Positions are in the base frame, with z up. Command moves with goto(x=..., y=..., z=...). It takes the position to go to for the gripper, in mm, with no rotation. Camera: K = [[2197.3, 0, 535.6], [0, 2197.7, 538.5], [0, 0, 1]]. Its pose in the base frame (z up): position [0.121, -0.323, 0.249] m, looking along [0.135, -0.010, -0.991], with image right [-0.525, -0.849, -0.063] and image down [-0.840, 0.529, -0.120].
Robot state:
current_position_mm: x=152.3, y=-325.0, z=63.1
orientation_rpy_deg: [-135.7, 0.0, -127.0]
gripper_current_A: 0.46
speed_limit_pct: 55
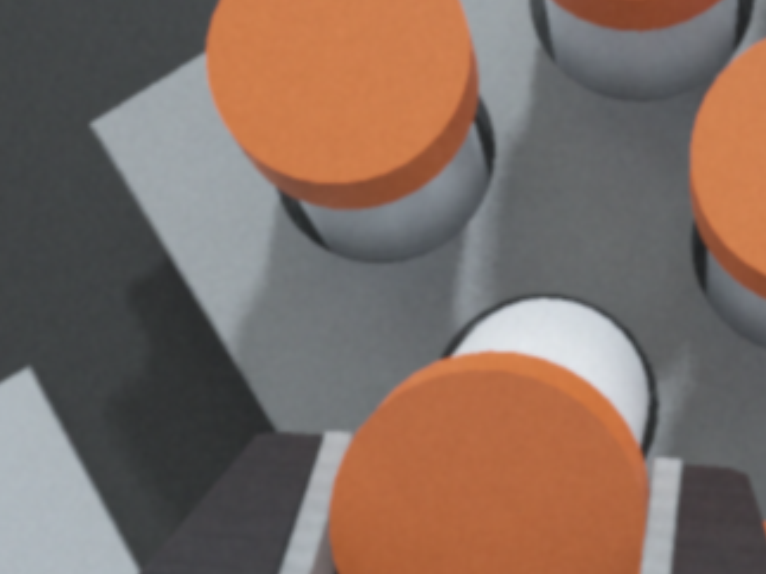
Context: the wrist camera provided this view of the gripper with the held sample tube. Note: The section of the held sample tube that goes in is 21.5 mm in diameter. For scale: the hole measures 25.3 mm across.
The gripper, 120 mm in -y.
goto(x=152.3, y=-445.0, z=63.1)
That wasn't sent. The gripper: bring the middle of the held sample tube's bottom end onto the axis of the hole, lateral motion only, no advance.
goto(x=152.9, y=-324.3, z=63.1)
